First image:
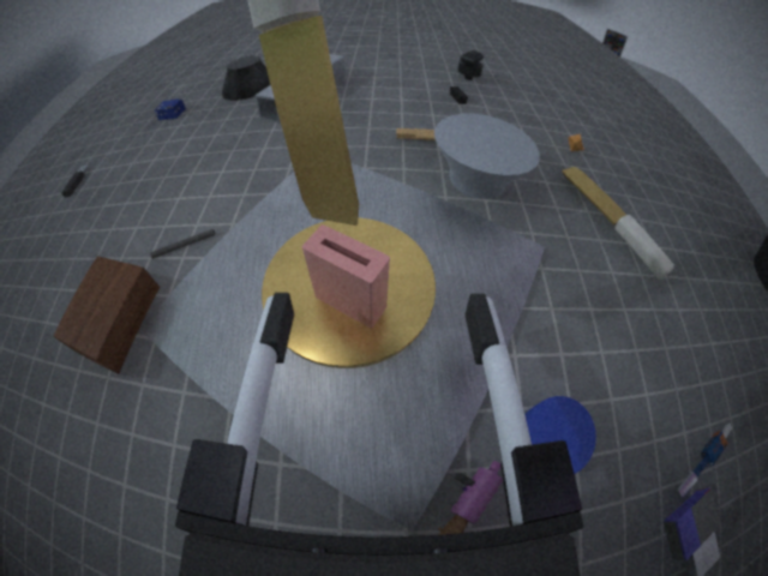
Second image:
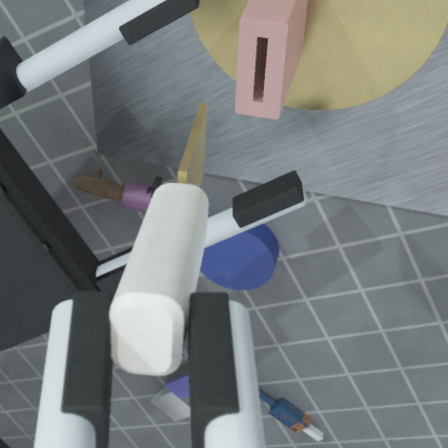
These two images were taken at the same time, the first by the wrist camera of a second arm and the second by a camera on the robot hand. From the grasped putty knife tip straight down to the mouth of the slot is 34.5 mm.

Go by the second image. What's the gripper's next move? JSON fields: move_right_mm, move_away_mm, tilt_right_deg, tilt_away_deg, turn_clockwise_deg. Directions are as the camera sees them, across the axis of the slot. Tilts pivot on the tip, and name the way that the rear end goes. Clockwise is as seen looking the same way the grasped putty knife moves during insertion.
{"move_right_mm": 9.0, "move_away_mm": -9.2, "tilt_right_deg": -4, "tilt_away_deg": 19, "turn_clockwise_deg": 1}
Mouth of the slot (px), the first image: [344, 251]
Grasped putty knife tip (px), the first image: [334, 220]
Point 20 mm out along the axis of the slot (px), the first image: [341, 222]
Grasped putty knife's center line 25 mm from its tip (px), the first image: [318, 156]
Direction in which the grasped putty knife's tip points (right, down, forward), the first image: [0.14, 0.75, 0.65]
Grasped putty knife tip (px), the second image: [203, 132]
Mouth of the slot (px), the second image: [260, 70]
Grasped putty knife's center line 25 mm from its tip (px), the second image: [196, 157]
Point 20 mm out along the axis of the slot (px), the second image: [247, 99]
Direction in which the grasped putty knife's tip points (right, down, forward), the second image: [0.14, -0.48, 0.87]
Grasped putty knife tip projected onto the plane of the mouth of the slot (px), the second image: [228, 80]
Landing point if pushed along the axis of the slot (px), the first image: [341, 274]
